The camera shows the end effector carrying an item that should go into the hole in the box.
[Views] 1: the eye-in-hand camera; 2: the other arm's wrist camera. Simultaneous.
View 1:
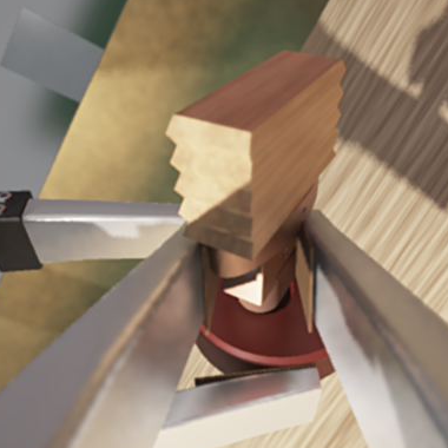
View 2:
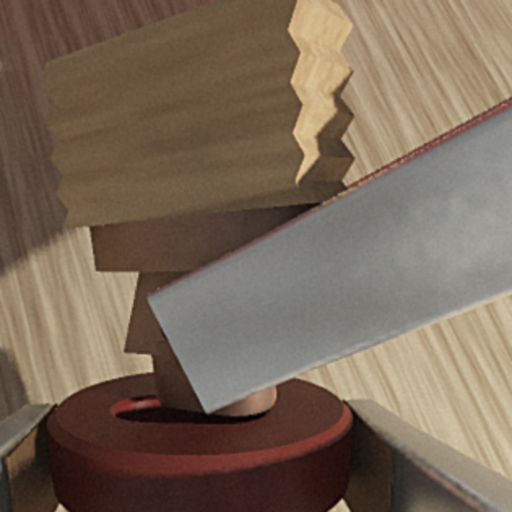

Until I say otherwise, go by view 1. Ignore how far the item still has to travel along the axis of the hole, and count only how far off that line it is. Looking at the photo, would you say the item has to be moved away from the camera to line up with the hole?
Yes

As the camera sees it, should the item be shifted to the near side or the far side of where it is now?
the far side

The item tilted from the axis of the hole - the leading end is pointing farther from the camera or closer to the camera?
closer

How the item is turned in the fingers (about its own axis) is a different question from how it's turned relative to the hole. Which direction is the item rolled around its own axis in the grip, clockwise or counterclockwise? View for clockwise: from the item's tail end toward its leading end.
clockwise

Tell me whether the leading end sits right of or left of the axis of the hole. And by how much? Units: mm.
2 mm right

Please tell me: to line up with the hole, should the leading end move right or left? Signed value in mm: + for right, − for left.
-2

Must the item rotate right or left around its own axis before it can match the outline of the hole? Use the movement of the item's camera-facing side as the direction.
right

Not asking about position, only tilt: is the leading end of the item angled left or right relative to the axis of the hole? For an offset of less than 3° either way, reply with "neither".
neither

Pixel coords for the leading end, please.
(269, 283)

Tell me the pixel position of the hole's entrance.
(264, 273)

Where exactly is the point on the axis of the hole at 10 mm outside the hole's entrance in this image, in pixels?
(264, 254)

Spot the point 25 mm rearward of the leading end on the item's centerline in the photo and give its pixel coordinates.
(269, 227)

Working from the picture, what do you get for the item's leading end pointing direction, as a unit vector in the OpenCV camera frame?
[-0.01, 0.80, 0.60]

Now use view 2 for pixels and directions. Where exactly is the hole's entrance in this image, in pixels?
(189, 408)

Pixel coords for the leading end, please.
(214, 401)

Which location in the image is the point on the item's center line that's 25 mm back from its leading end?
(204, 286)

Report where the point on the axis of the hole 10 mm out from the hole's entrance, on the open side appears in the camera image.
(188, 363)

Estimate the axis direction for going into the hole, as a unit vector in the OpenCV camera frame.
[0.02, 0.96, 0.27]

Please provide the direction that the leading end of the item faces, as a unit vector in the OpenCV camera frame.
[0.09, 0.96, 0.28]

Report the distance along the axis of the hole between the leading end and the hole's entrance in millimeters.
1 mm

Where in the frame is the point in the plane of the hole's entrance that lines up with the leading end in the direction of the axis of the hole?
(214, 406)

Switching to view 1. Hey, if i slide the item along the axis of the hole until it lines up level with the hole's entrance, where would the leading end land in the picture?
(269, 285)

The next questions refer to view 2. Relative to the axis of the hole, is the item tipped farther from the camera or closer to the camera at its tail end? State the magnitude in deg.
0°
